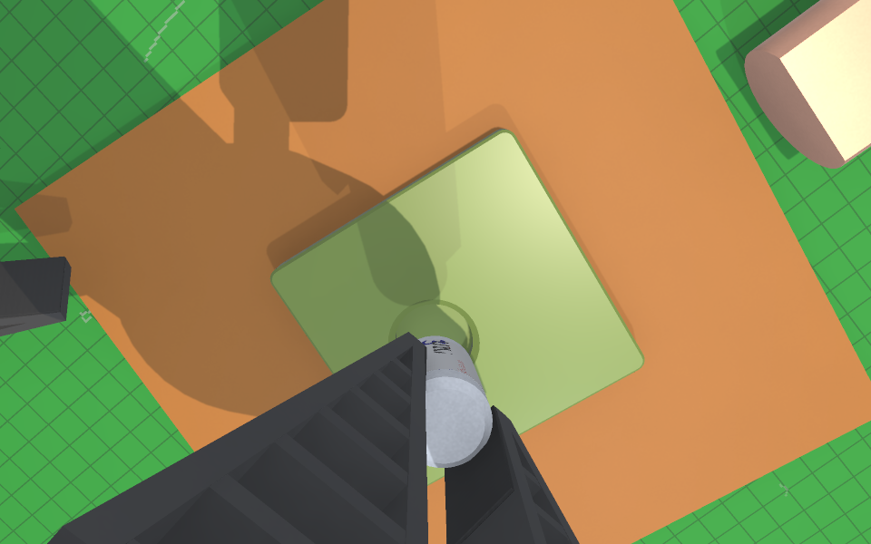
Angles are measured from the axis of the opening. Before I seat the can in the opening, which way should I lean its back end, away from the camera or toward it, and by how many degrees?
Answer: Away from the camera, by 2 degrees.
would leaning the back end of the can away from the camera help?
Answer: yes
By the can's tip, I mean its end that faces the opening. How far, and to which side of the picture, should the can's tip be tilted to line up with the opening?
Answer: 5° to the right
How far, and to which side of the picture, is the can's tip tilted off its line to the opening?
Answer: 5° to the left
